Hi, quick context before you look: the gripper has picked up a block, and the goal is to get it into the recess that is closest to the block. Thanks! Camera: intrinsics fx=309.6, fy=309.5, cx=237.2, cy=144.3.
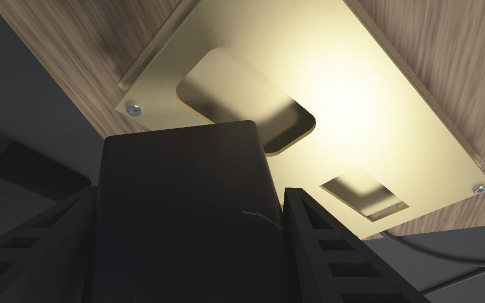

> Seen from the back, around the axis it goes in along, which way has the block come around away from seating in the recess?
Counterclockwise
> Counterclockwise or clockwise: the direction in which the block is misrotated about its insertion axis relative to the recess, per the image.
counterclockwise
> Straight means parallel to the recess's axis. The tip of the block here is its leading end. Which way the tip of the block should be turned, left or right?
It should be turned to the right.
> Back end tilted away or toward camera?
away
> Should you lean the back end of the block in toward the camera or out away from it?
toward
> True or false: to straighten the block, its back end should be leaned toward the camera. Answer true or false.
true
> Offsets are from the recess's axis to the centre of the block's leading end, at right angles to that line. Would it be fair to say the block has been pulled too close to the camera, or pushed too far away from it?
pulled
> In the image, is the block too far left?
Yes
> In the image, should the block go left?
No
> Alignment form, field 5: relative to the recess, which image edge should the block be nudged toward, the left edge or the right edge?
Right edge
